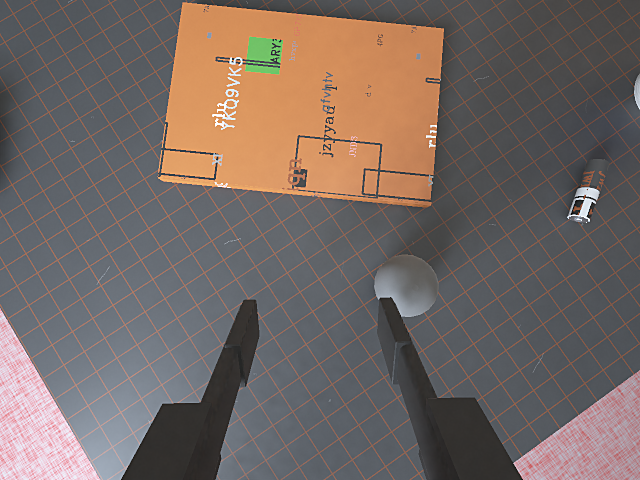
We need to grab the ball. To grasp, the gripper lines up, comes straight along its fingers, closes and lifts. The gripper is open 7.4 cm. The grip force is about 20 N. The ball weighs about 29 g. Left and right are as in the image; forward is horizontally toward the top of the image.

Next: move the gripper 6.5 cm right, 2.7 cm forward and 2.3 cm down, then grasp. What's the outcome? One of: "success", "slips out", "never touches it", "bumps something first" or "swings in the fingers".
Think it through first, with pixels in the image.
Open fingertips: (357, 273) and (462, 271)
Their height above the table: 3.3 cm
Way in: clear.
The fingers overlap it by 1.7 cm from their tips.
Width at the pads: 4.2 cm
Once gripped, the pads press on it about 15° from head-on.
Weight: about 29 g
Center of mass: (405, 285)
The pads can hold that.
Answer: success

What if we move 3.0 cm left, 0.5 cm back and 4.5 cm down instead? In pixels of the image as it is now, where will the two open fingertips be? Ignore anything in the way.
(230, 314) and (327, 312)
